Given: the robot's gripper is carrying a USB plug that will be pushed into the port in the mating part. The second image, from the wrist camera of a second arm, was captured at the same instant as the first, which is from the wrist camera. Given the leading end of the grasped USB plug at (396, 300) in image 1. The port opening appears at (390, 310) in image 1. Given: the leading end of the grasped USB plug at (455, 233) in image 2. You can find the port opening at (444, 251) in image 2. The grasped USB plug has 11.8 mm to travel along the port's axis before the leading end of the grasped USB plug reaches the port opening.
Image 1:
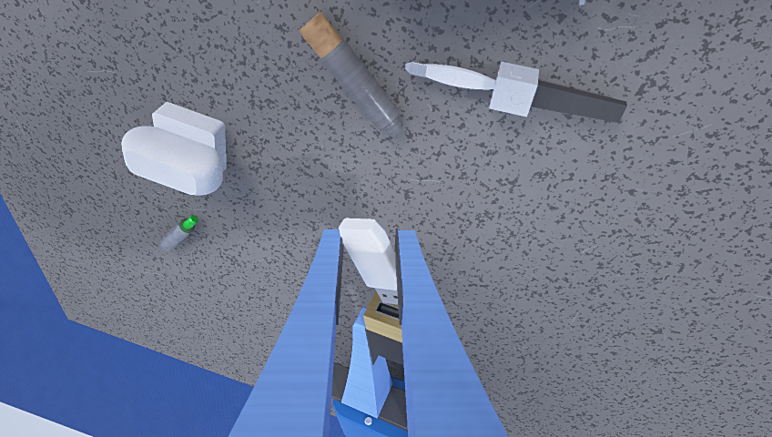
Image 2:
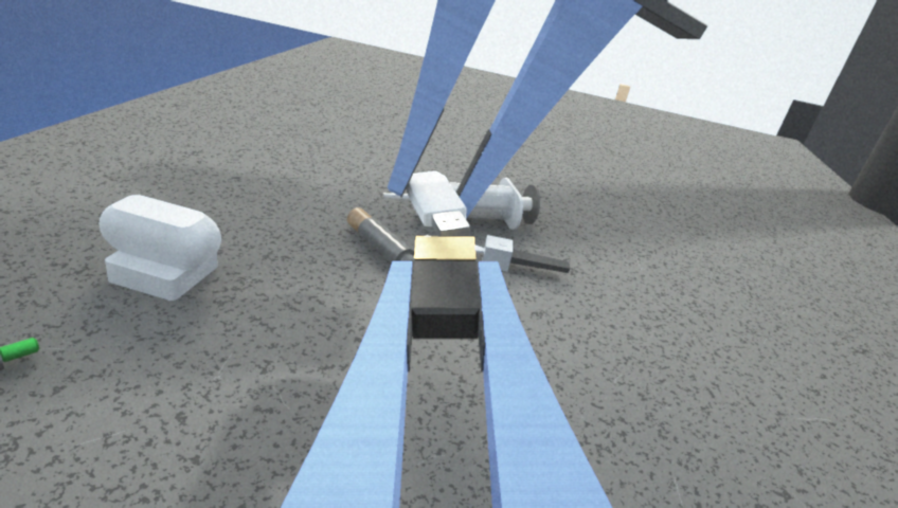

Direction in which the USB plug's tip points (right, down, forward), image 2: [0.31, 0.55, -0.77]
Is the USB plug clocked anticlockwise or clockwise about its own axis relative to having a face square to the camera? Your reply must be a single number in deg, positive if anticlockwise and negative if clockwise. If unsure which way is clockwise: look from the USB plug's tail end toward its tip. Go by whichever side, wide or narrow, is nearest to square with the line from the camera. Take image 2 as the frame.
+28
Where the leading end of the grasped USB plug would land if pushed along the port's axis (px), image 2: (455, 251)
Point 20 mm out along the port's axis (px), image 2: (444, 221)
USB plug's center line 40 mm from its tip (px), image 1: (363, 236)
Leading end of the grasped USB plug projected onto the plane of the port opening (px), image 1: (397, 314)
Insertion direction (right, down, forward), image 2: [0.01, 0.59, -0.81]
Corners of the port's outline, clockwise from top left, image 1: (380, 302), (404, 310), (400, 319), (375, 310)
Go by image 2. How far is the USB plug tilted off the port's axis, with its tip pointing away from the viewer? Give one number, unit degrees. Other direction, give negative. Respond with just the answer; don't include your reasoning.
-1
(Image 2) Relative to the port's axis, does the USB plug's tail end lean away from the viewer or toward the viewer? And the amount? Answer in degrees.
Away, 1°
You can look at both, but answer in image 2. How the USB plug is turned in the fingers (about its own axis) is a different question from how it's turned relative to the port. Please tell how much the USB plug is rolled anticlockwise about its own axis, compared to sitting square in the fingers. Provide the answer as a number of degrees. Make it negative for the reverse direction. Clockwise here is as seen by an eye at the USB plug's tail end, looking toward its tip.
-26
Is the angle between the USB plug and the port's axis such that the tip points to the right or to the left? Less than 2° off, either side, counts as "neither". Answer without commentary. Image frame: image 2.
Right
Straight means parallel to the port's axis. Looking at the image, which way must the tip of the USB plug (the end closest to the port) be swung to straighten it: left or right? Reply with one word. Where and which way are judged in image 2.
left
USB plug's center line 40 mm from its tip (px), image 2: (426, 185)
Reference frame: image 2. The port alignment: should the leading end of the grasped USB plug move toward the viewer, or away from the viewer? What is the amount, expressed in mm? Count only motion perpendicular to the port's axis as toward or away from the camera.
Away, 0.2 mm
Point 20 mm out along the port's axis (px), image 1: (387, 286)
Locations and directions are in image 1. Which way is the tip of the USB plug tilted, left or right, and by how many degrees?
Right, 15 degrees
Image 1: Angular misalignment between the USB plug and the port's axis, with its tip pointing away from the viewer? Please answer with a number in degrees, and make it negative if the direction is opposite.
-10
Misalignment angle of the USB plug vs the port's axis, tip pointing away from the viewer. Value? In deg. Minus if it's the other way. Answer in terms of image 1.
-10
